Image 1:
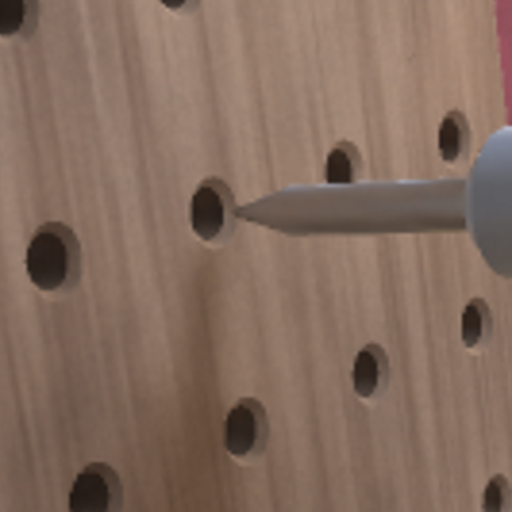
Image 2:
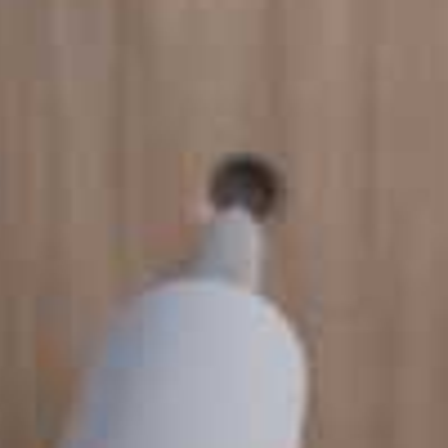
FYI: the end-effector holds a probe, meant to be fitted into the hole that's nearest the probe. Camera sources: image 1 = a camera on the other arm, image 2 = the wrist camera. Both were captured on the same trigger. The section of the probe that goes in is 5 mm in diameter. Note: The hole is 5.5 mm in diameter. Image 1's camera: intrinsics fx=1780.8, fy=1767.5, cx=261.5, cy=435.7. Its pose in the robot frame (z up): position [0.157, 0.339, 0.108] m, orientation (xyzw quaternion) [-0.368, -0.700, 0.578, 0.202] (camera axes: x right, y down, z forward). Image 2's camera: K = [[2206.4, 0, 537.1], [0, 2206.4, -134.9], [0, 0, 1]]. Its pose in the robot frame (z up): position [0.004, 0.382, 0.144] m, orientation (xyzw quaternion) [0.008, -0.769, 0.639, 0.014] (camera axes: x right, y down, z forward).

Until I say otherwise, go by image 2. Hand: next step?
It's lined up and straight, so guide it straight in.
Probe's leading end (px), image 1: (234, 213)
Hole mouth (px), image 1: (214, 213)
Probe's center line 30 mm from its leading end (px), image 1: (490, 203)
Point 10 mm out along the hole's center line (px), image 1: (291, 209)
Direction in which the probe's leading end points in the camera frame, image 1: [-0.78, -0.05, 0.62]
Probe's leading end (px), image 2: (237, 209)
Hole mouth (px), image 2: (241, 197)
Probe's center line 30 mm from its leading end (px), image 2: (201, 366)
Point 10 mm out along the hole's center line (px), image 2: (232, 241)
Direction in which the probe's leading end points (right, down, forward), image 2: [-0.06, -0.19, 0.98]
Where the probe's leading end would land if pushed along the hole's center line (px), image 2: (240, 197)
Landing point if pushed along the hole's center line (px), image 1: (213, 213)
